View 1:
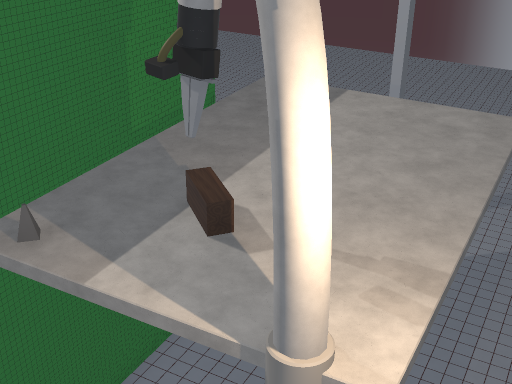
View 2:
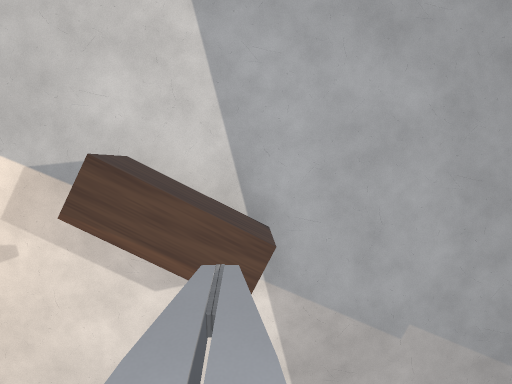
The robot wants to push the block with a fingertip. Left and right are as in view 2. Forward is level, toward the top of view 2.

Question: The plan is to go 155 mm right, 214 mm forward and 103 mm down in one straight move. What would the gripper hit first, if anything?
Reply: Nothing
